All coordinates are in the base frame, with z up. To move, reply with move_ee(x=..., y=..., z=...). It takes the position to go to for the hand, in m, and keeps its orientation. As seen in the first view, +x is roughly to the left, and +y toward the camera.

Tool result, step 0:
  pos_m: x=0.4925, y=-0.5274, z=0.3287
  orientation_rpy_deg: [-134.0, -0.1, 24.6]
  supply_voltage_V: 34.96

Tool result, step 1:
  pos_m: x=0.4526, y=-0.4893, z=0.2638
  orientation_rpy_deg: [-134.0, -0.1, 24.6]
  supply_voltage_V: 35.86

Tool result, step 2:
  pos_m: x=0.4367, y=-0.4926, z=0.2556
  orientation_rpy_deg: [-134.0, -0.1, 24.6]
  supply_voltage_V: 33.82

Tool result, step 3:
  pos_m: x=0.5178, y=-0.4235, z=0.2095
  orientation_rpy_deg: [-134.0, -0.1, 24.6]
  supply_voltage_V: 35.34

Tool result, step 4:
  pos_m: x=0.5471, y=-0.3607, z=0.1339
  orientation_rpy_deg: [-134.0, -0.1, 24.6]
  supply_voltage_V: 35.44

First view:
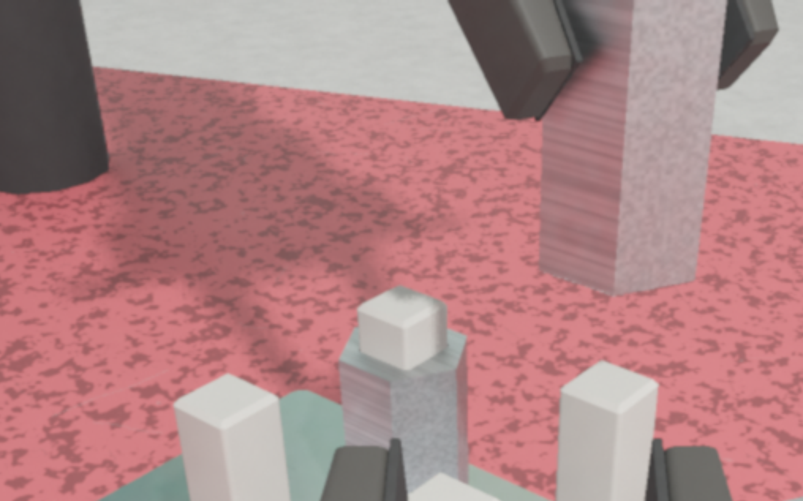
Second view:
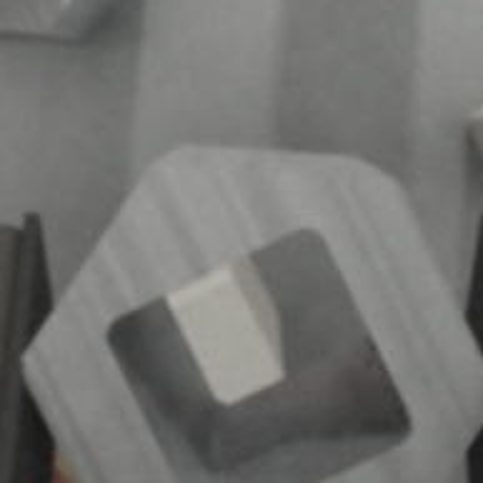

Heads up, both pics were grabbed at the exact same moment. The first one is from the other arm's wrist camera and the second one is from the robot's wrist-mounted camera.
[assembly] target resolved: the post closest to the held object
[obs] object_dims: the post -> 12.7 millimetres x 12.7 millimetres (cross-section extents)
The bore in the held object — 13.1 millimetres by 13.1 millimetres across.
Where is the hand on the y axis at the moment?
-0.3607 m

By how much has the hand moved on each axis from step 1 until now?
x=0.0945, y=0.1286, z=-0.1299

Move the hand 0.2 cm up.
move_ee(x=0.5471, y=-0.3607, z=0.1359)
